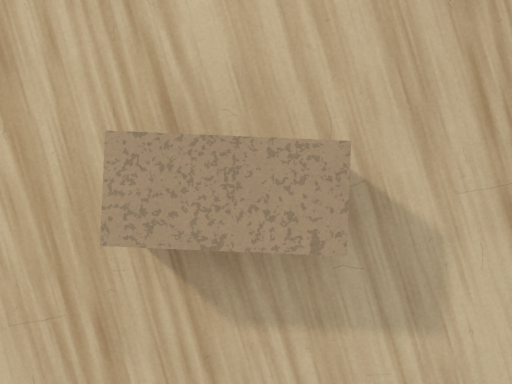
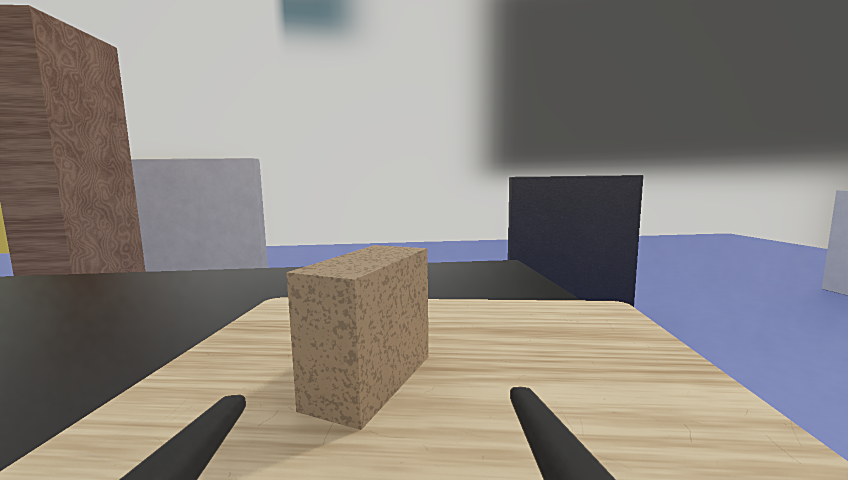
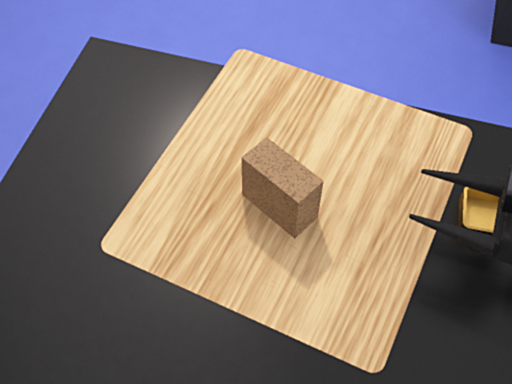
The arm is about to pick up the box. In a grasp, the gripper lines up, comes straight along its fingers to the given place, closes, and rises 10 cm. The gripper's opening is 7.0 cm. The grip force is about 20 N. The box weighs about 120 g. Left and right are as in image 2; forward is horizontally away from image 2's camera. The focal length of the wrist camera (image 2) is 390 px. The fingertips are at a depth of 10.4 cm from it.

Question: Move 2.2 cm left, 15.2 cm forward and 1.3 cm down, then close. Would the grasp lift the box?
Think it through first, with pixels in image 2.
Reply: Open fingertips: [319, 289] and [426, 287]
Their height above the table: 7.8 cm
Way in: a finger hits the box at [311, 299].
Answer: No

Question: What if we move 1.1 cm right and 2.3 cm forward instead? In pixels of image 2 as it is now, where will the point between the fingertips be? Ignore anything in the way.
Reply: [422, 358]

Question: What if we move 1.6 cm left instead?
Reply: [317, 398]

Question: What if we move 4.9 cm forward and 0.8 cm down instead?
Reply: [393, 347]

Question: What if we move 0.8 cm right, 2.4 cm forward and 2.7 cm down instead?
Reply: [414, 432]

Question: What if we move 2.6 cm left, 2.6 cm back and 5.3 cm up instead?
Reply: [205, 207]
